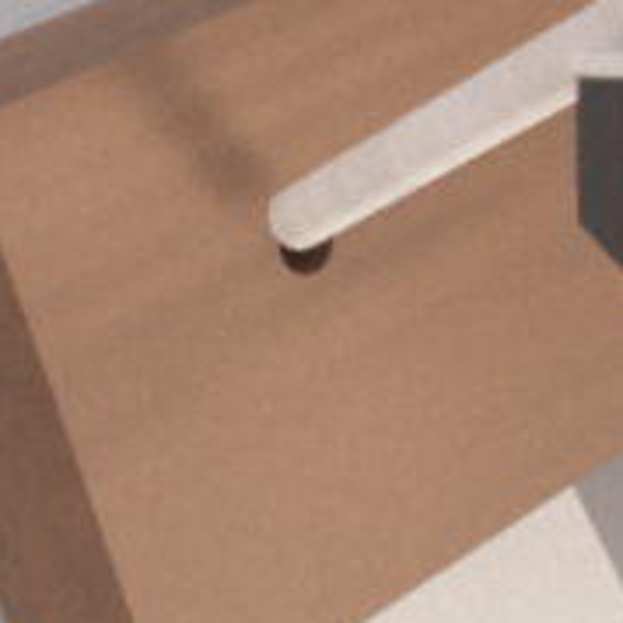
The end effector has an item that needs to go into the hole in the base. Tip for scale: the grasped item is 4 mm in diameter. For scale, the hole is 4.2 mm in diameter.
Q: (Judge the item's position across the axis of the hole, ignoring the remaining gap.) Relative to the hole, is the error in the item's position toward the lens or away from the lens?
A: Toward the lens

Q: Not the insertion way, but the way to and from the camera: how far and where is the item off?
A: 3 mm too close to the camera

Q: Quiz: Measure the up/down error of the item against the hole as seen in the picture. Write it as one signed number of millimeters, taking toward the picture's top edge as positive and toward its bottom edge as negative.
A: +2 mm

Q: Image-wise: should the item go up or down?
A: Down

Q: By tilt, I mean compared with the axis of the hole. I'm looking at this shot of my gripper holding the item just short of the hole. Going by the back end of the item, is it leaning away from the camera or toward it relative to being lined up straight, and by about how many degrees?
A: Toward the camera, 5.1°

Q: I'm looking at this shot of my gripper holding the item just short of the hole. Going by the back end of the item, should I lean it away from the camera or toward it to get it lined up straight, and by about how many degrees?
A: Away from the camera, 5.1°

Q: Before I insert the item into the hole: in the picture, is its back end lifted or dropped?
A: Lifted

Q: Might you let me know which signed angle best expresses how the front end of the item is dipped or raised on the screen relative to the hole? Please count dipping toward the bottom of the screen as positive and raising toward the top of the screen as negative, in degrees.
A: +19.8°

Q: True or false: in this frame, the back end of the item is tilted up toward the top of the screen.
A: True
